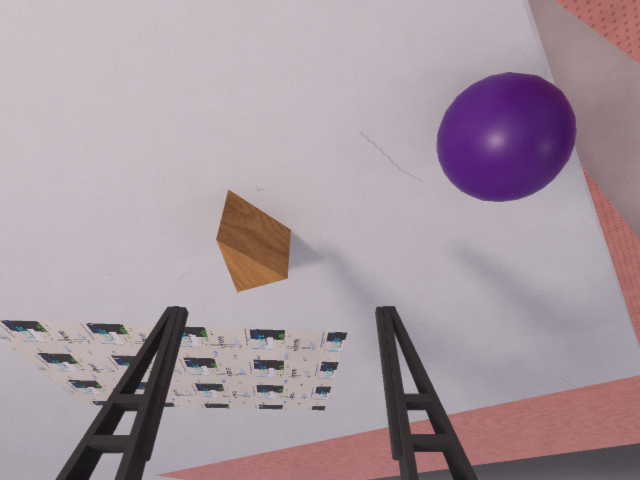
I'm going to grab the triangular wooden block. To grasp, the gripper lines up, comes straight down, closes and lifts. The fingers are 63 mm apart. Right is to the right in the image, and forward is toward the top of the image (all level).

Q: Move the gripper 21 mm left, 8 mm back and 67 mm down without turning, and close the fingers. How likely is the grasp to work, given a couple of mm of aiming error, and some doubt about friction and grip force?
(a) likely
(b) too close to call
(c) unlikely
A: c

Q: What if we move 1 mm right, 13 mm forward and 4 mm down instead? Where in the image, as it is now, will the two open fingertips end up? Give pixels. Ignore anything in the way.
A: [182, 276] and [380, 276]

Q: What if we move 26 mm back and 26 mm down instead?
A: [217, 289] and [362, 289]

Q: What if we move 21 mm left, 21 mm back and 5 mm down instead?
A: [151, 327] and [314, 327]

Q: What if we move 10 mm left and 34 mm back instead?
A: [185, 353] and [341, 352]

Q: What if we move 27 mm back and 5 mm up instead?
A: [203, 358] and [368, 357]

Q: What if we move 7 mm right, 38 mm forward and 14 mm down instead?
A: [189, 198] and [411, 198]

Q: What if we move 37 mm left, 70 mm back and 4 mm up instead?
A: [147, 393] and [281, 393]

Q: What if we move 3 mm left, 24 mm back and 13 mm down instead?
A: [202, 311] and [356, 311]
